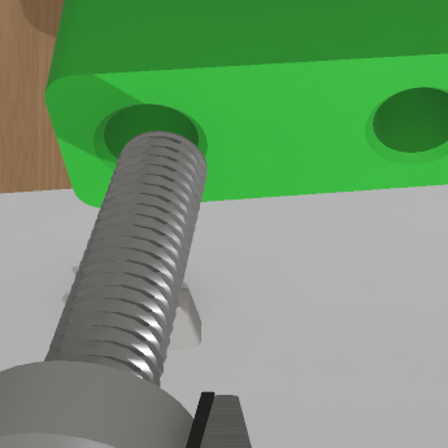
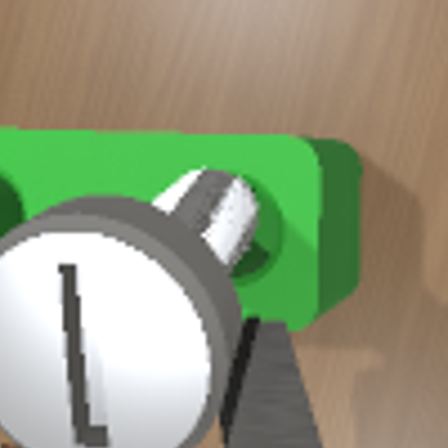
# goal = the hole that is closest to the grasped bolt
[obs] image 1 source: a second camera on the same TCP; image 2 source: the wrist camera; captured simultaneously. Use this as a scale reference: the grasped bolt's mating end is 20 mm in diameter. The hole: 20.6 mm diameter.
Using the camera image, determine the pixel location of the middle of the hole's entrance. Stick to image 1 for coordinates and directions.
(151, 144)

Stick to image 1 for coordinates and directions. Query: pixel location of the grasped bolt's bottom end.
(164, 164)

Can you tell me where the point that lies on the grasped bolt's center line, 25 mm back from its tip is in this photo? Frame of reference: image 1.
(142, 239)

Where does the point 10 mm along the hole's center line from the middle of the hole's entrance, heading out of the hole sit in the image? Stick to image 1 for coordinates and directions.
(148, 177)

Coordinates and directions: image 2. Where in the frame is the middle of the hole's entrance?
(228, 230)

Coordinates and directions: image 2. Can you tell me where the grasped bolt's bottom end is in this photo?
(213, 213)

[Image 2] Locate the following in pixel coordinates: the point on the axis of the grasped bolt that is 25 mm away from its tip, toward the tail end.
(186, 242)

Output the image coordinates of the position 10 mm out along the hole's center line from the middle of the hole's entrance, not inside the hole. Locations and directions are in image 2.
(214, 233)

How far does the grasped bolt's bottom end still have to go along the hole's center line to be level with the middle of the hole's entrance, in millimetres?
3.1 mm

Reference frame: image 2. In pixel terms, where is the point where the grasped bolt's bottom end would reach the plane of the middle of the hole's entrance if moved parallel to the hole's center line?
(217, 213)

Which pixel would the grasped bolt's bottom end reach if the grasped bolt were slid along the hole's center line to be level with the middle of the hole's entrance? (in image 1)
(164, 154)

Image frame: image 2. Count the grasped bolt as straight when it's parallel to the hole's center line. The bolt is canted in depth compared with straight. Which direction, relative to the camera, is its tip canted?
Away from the camera

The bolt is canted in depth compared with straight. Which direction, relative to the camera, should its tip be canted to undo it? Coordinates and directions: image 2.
Toward the camera

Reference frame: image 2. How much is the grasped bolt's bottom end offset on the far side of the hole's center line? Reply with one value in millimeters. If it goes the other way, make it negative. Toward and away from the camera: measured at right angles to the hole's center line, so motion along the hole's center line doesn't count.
1.7

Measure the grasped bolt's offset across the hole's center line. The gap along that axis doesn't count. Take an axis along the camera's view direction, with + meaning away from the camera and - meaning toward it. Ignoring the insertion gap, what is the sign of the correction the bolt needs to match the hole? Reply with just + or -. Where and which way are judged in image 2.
-

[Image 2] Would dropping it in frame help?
Yes

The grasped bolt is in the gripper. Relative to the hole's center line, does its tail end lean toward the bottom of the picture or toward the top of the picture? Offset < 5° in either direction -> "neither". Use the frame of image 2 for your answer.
Down

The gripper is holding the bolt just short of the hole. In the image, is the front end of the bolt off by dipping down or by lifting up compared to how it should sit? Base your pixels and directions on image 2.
up

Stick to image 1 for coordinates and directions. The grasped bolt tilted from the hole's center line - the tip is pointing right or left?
Right

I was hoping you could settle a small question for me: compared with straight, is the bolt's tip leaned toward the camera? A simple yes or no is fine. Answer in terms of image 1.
No

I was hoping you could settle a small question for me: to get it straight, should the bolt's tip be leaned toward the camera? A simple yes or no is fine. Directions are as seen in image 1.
Yes
